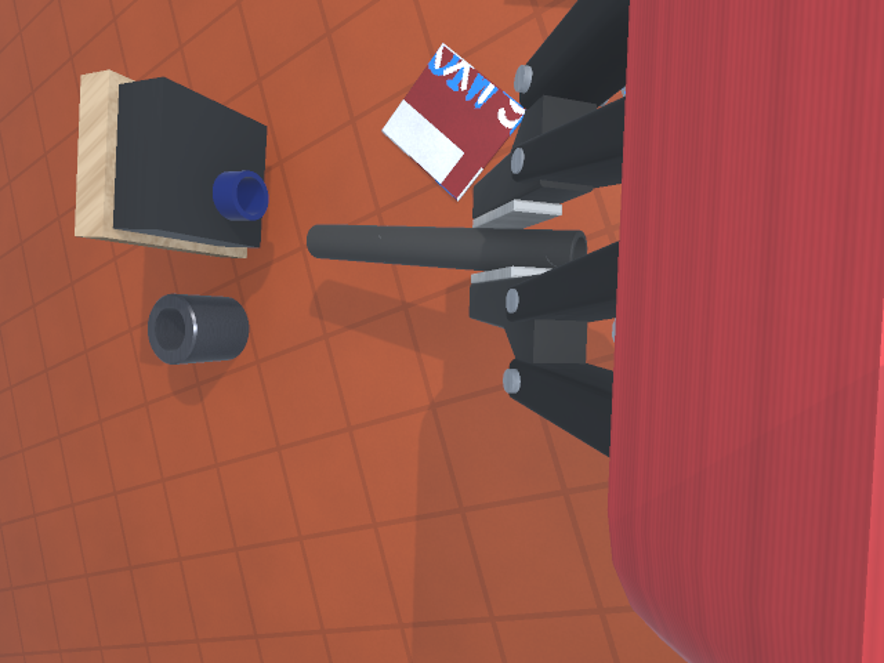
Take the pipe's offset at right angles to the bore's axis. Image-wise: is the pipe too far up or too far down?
Too far down
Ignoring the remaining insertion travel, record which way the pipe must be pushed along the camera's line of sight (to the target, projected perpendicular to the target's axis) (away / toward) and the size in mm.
Toward, 2.4 mm
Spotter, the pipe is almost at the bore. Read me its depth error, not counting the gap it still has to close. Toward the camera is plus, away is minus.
-2.4 mm
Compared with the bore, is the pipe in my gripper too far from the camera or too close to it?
It's too far from the camera.
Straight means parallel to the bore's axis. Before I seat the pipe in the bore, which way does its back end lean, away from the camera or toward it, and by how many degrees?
Toward the camera, by 8.9 degrees.
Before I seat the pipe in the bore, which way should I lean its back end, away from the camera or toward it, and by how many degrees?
Away from the camera, by 8.9 degrees.
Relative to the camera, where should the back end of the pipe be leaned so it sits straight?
Away from the camera
